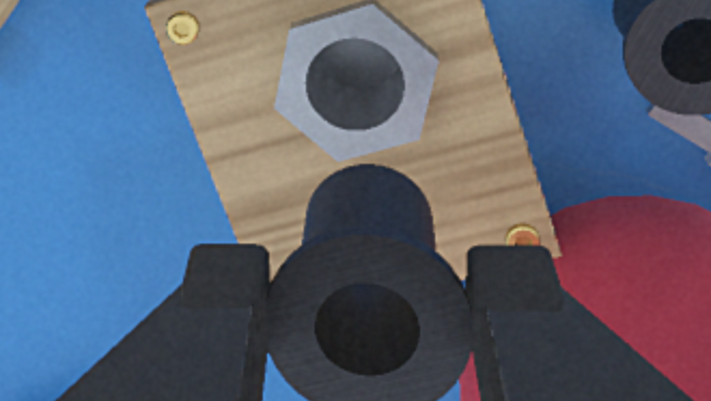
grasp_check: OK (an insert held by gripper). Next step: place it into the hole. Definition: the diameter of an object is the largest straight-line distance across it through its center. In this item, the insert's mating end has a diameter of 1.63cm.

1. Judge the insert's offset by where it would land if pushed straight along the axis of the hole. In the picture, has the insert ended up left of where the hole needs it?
No
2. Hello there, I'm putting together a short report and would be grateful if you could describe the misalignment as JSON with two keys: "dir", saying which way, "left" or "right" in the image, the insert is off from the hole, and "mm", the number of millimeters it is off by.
{"dir": "right", "mm": 3.7}
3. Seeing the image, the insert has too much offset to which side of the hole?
The right
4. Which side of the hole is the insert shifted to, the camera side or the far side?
The far side, 2.8 mm.
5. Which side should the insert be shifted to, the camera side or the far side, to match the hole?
The camera side, 2.8 mm.
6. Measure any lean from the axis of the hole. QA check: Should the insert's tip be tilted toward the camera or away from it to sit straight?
The tip should be tilted 2° toward the camera.
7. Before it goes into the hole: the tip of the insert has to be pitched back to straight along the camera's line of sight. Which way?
Toward the lens
